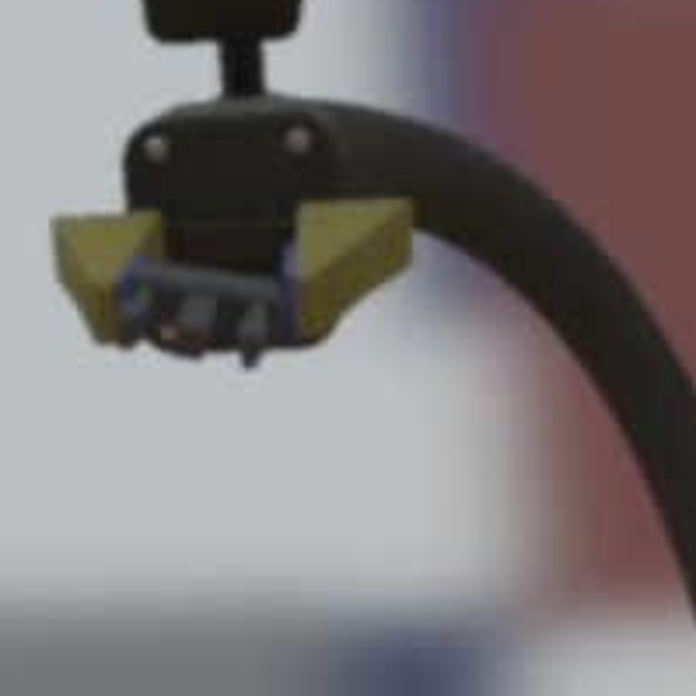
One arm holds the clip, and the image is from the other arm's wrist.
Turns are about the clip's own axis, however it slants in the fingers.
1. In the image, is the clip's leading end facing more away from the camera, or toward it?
toward
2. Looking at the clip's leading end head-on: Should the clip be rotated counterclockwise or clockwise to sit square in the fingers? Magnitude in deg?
counterclockwise, 11°
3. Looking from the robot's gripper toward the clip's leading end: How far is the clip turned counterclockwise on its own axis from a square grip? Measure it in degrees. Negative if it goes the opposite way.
11
